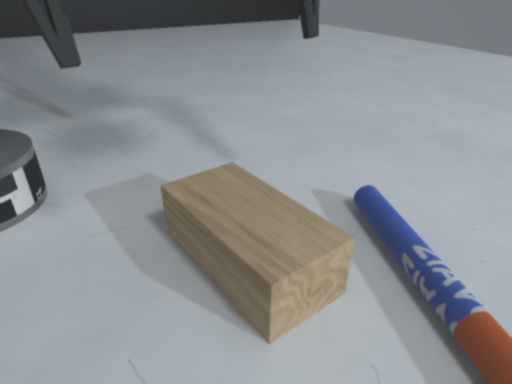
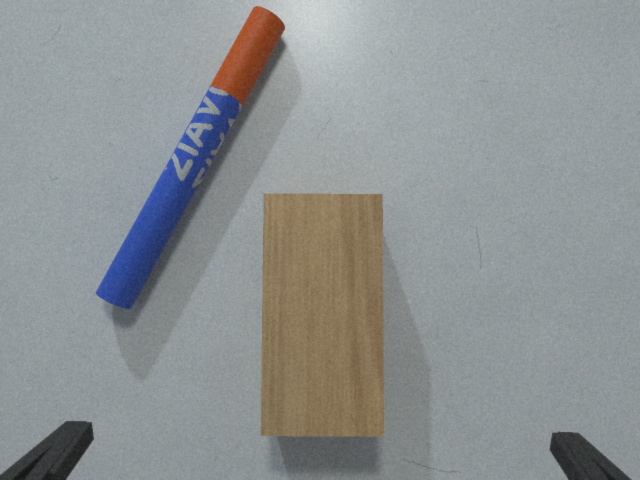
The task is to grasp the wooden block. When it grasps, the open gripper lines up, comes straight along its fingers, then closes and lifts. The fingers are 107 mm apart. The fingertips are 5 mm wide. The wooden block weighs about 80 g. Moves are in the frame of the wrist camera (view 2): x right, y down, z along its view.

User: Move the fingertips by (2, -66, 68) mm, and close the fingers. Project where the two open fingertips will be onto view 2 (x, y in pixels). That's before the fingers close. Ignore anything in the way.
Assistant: (182, 182) and (469, 187)

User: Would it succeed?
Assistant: No

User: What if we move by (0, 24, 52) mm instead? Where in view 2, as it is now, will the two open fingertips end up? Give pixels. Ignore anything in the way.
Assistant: (163, 443) and (478, 450)

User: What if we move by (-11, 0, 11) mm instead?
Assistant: (70, 413) and (486, 422)

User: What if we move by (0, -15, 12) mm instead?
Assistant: (115, 354) and (529, 363)

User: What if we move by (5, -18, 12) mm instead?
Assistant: (133, 344) and (548, 352)
